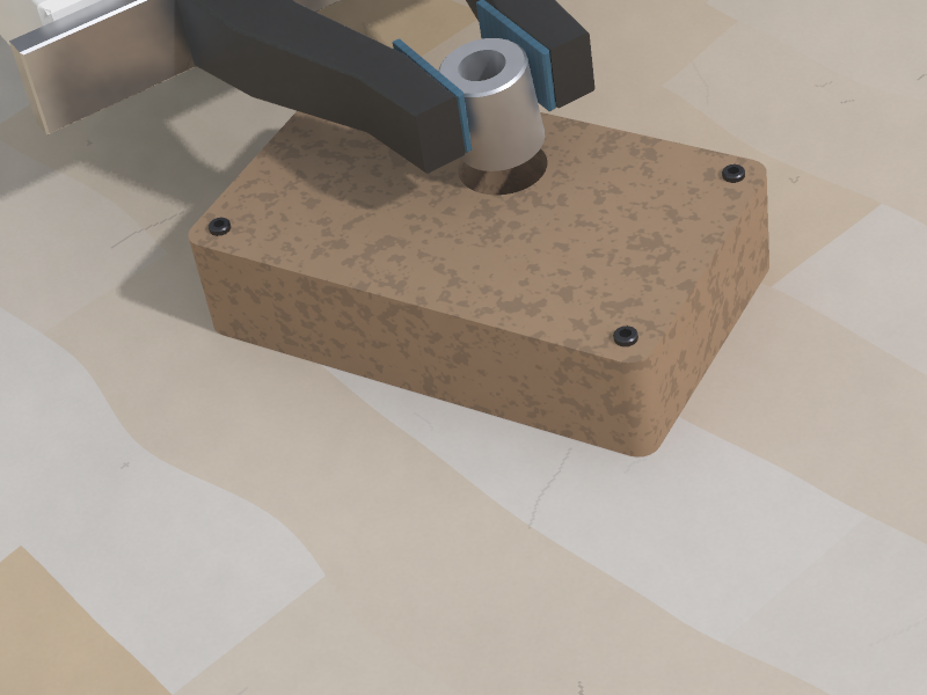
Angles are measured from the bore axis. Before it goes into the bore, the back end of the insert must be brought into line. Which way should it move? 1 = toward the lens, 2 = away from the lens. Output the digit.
2
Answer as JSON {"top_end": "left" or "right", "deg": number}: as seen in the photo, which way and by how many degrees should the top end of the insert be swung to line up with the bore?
{"top_end": "right", "deg": 4.9}
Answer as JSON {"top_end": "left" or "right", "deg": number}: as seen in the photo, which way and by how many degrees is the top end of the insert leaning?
{"top_end": "left", "deg": 4.9}
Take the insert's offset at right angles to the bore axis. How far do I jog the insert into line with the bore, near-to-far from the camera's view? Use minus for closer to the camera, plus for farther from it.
+1 mm
